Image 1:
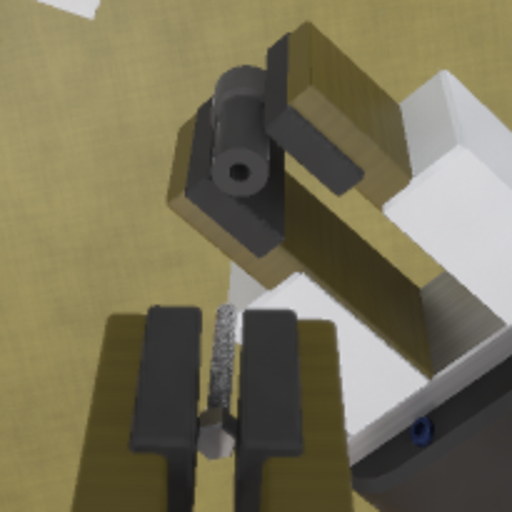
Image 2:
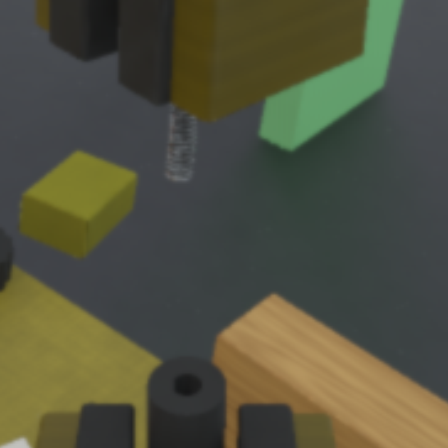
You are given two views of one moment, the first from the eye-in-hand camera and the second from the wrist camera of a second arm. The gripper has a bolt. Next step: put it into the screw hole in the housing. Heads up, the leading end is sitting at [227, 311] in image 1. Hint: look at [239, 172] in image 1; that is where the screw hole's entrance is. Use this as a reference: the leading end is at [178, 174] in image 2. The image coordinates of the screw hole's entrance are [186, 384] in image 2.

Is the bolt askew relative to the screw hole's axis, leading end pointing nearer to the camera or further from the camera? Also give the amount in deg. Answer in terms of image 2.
3 deg nearer
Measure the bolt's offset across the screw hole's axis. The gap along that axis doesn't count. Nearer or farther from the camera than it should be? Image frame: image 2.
nearer
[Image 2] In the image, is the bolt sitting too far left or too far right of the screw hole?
Left
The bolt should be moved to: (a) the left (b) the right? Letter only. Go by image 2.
b
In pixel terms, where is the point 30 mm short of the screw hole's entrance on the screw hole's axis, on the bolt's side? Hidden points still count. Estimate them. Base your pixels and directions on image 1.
[226, 311]
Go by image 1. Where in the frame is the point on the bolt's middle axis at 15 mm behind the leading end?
[219, 394]
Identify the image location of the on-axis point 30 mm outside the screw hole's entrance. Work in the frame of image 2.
[190, 155]
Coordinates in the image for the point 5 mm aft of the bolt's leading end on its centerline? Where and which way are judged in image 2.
[182, 132]
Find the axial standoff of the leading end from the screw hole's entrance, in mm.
28.3
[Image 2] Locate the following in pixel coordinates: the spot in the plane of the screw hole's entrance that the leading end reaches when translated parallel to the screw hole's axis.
[176, 392]
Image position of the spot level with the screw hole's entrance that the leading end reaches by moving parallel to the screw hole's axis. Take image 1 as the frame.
[239, 181]
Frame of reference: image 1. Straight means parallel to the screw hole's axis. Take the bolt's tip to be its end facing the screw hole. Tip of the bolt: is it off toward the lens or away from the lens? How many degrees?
Away from the lens, 5°
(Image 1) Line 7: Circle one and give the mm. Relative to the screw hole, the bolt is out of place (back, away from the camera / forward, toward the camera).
Back, away from the camera, 1.7 mm
